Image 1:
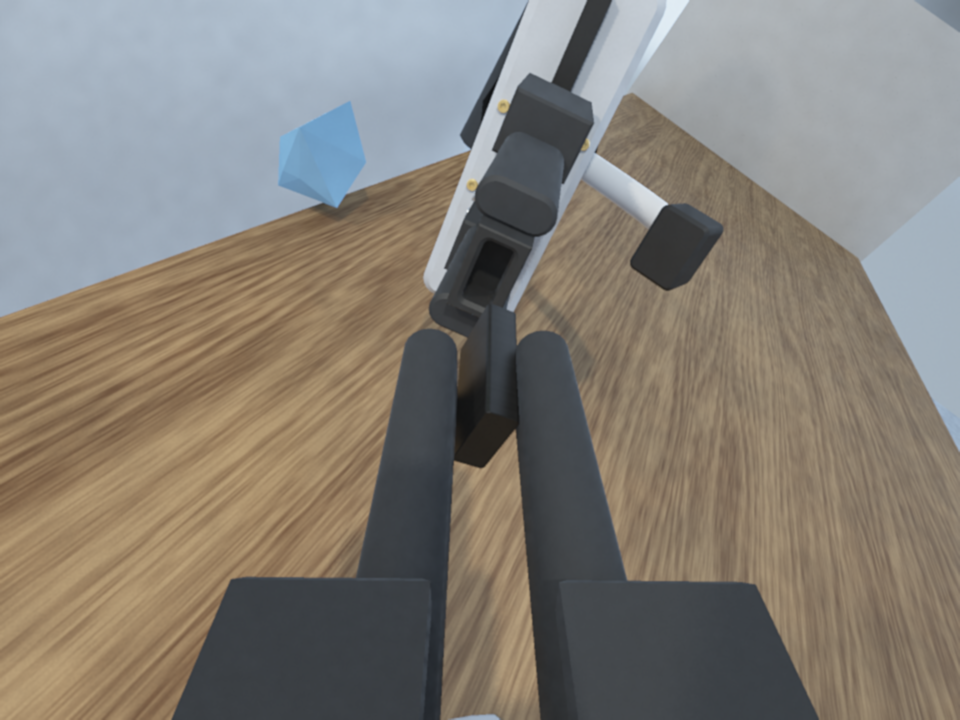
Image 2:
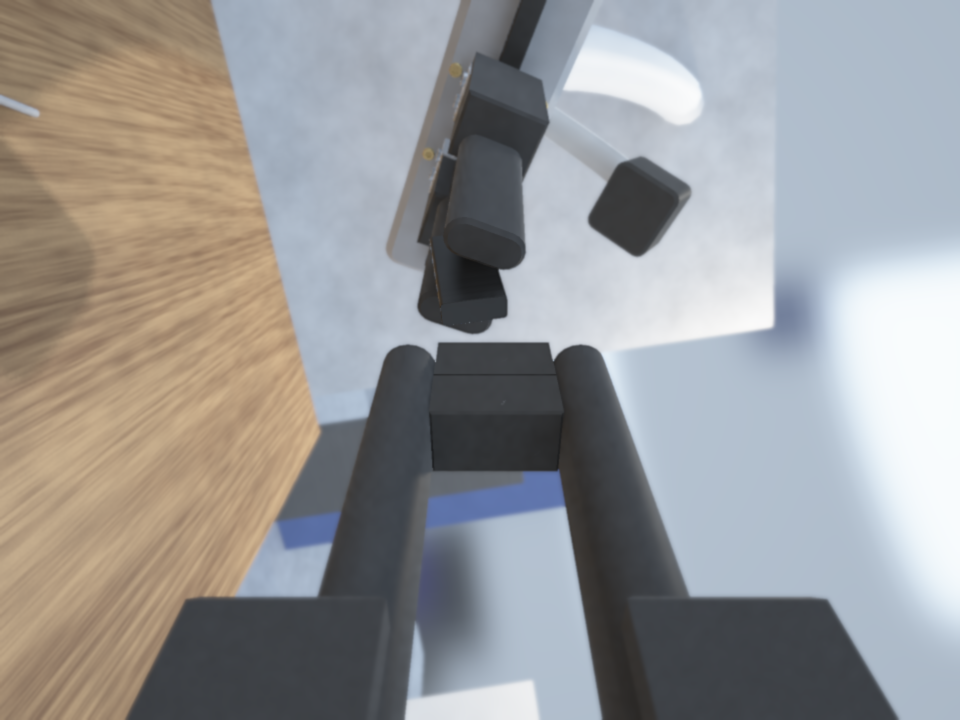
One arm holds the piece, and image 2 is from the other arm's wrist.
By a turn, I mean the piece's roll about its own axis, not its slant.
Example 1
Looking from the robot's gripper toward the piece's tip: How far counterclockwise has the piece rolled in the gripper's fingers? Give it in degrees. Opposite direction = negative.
-23

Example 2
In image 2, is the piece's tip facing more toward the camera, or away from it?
Toward

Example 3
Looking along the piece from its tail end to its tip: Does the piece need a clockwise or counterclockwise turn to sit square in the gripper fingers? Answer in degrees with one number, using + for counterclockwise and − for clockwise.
23

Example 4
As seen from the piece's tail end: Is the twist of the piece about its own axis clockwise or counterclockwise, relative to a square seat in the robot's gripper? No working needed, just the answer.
Clockwise

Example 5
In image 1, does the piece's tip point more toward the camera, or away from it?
Away
